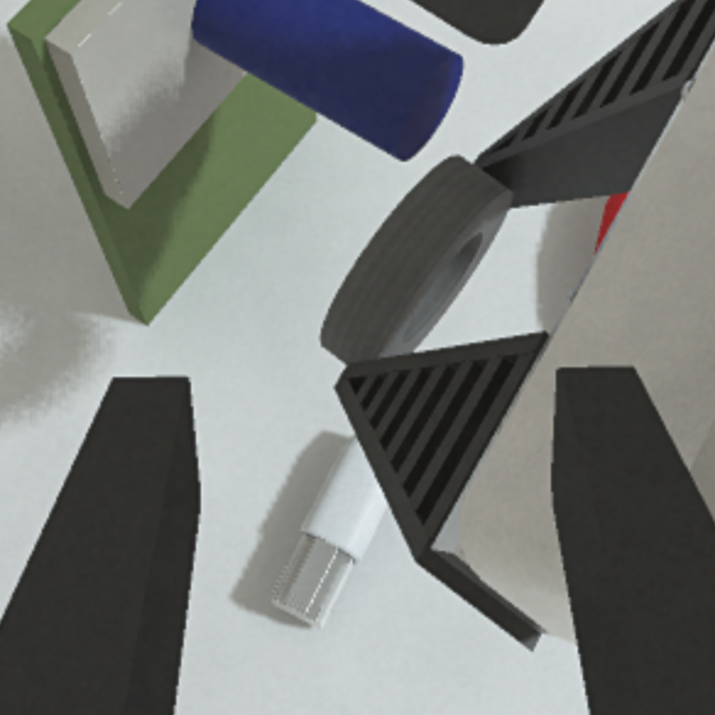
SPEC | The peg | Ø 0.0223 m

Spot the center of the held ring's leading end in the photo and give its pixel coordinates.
(392, 250)
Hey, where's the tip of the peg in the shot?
(430, 108)
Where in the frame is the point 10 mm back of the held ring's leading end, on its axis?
(439, 285)
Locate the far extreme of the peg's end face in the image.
(443, 119)
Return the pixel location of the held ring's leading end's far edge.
(414, 256)
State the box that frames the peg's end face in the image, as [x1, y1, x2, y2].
[397, 54, 463, 161]
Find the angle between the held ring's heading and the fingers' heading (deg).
61
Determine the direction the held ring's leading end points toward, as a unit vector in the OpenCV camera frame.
[-0.79, -0.55, 0.27]
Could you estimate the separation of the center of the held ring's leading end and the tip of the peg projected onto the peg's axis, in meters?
0.0105
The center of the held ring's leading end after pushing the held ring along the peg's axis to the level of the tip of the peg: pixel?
(342, 220)
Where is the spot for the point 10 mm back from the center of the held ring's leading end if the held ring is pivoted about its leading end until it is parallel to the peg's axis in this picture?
(441, 280)
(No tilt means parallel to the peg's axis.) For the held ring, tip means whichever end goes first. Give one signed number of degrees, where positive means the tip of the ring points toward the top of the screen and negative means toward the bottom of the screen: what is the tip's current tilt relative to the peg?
5
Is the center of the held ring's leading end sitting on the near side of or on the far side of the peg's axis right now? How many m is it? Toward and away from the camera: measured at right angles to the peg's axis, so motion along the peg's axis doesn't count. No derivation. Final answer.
0.0125 m to the near side
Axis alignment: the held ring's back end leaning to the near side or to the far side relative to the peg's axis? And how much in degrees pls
3 deg to the far side
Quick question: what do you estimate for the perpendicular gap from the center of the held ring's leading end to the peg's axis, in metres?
0.0280
